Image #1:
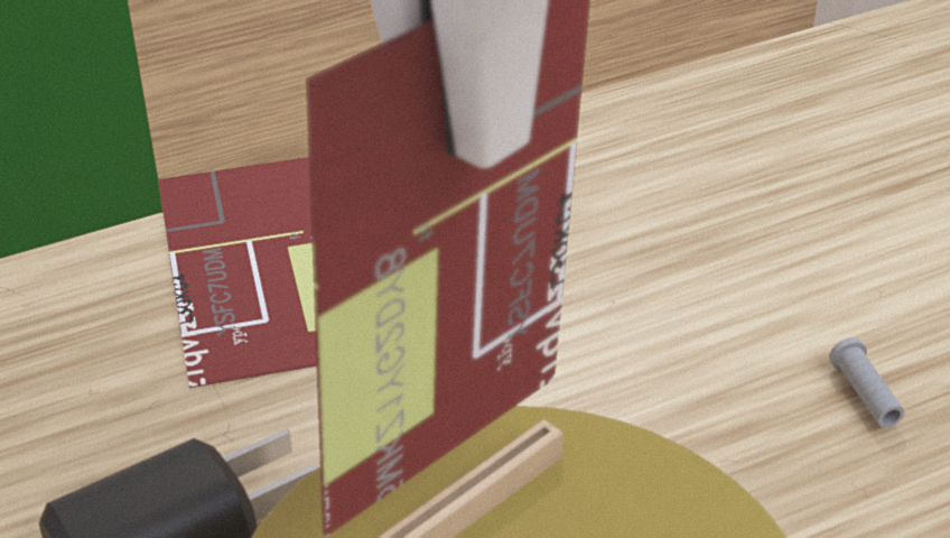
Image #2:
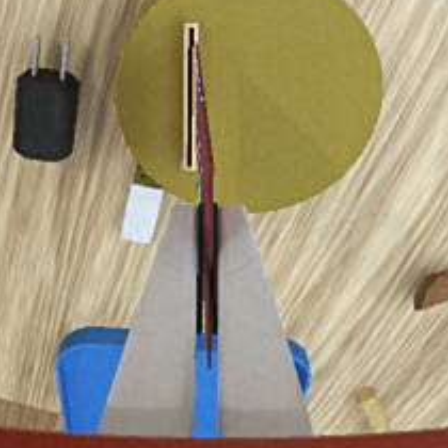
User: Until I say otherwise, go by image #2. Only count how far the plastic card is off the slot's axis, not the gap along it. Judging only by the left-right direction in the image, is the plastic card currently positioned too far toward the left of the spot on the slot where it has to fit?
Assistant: No
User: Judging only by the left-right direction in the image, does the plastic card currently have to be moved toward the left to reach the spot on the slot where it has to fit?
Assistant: Yes
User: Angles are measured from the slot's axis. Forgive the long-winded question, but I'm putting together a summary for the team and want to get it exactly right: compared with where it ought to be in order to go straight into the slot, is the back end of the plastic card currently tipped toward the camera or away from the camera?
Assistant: Toward
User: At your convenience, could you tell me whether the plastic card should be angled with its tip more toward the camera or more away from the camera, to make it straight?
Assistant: Toward
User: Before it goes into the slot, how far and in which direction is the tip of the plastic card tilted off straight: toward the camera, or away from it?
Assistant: 2° away from the camera
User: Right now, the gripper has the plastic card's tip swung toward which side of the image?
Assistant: Left
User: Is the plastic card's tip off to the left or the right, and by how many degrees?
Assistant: The left, 2°
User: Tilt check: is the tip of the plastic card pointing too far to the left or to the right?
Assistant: left
